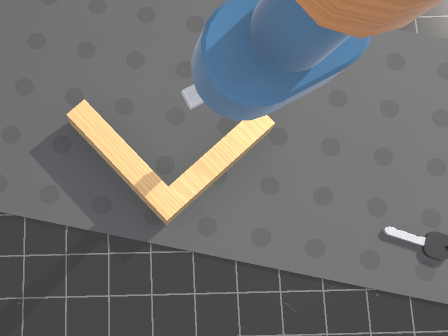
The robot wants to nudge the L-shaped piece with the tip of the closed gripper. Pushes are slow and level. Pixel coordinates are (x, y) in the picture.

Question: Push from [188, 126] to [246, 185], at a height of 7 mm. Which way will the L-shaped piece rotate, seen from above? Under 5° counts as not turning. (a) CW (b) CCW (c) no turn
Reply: a
